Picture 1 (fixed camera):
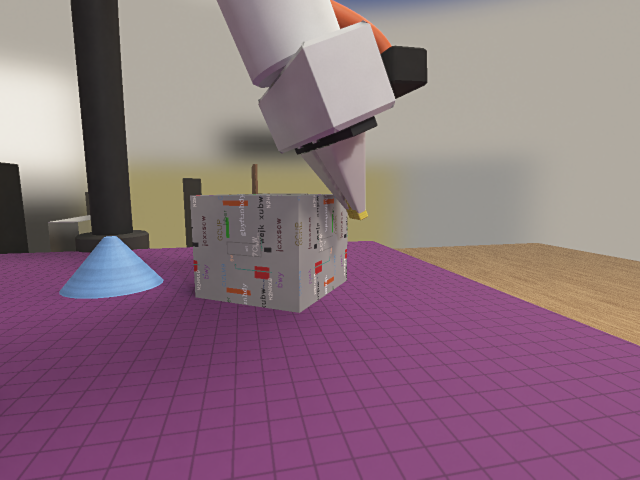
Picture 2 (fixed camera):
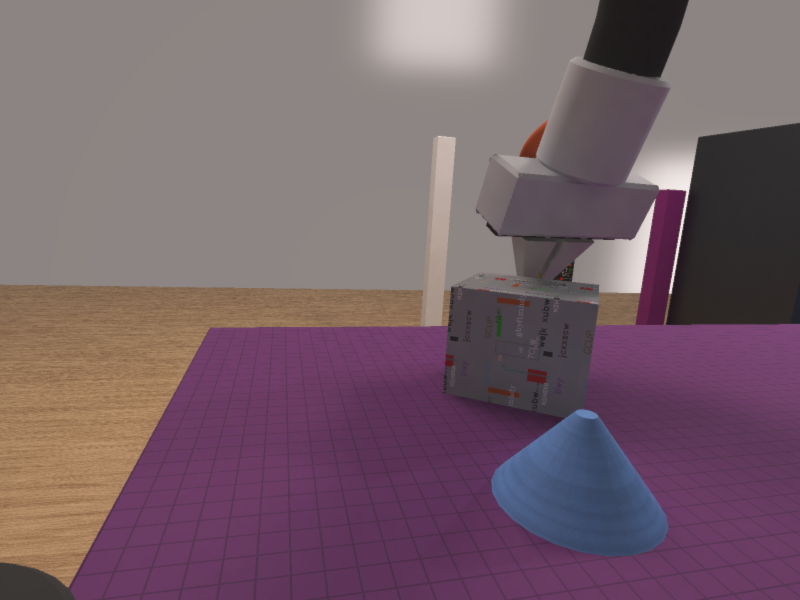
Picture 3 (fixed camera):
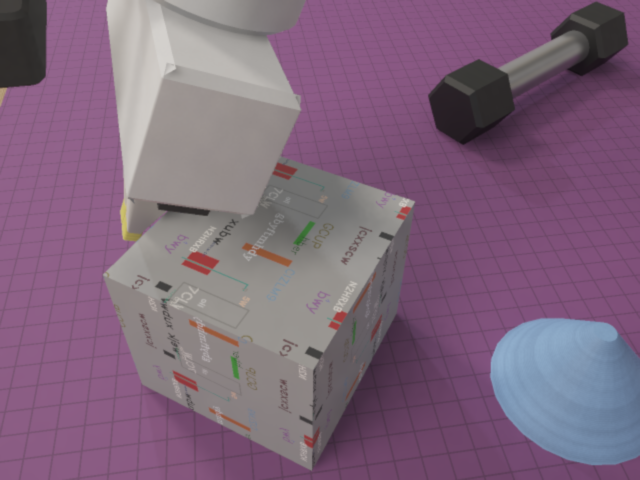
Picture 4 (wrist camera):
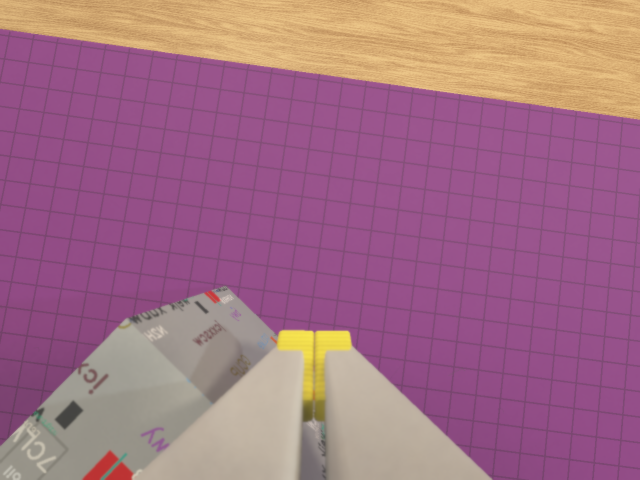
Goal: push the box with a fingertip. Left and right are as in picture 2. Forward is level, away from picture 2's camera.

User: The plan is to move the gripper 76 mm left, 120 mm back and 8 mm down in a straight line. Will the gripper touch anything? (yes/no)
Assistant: yes
